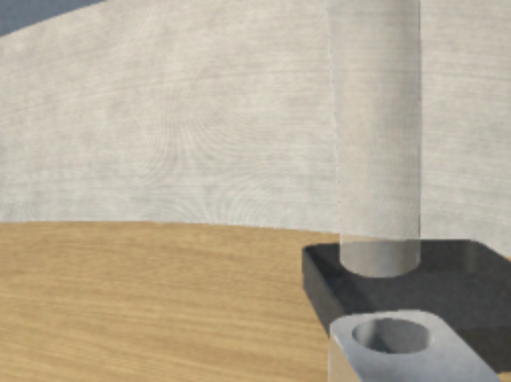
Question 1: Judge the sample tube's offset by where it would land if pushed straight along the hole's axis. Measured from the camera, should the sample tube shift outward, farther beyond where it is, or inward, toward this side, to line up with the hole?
Inward
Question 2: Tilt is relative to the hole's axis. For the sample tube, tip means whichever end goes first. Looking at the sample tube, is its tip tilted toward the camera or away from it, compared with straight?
away
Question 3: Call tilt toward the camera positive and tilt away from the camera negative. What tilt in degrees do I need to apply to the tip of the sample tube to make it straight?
+8.7°
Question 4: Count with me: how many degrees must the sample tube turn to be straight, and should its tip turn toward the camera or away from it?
8.7 degrees, toward the camera.
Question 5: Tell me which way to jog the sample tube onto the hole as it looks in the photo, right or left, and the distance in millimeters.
Right, 5.9 millimeters
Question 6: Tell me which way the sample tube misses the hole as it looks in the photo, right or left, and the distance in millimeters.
Left, 5.9 millimeters
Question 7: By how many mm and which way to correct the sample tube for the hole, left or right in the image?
5.9 mm right
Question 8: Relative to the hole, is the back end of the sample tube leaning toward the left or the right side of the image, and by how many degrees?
Toward the left side, 2.4 degrees
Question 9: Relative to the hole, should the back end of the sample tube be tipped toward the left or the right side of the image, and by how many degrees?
Toward the right side, 2.4 degrees
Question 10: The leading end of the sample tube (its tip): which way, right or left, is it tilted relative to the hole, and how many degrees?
Right, 2.4°
